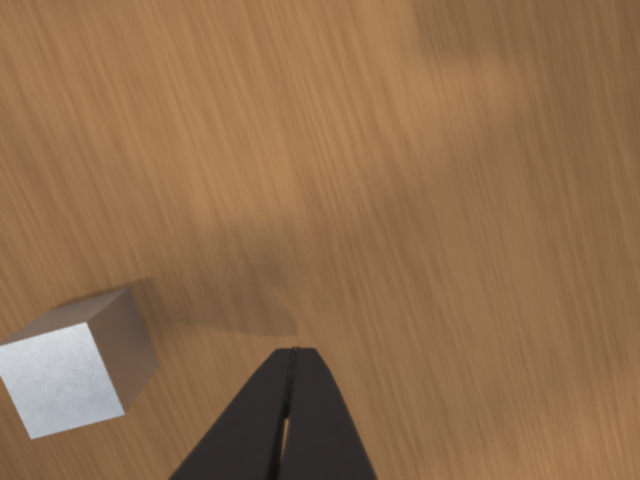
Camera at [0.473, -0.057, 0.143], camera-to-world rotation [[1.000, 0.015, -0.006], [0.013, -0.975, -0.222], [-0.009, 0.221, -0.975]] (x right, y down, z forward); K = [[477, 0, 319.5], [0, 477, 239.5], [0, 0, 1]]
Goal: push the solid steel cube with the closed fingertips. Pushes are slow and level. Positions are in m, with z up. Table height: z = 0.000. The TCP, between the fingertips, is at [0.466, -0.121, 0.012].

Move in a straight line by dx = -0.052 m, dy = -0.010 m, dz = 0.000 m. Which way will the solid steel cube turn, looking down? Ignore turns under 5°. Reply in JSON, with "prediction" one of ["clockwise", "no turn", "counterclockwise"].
{"prediction": "clockwise"}
